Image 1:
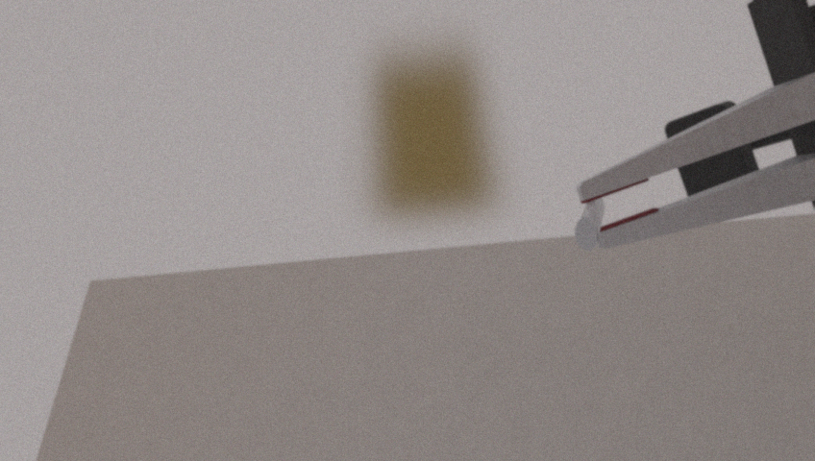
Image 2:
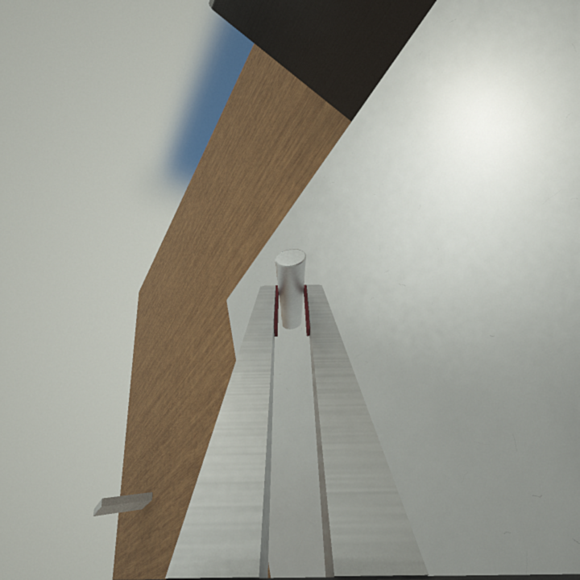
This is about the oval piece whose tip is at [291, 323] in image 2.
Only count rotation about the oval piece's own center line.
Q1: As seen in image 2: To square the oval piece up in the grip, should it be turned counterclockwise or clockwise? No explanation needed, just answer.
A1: clockwise
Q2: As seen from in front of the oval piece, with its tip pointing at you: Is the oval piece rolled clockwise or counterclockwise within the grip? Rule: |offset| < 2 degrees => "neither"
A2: clockwise
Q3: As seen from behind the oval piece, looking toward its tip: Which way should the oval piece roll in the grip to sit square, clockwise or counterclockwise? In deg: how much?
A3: clockwise, 13 degrees
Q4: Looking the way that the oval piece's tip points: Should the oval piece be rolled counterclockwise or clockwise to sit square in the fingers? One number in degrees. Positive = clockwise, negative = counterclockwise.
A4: +13
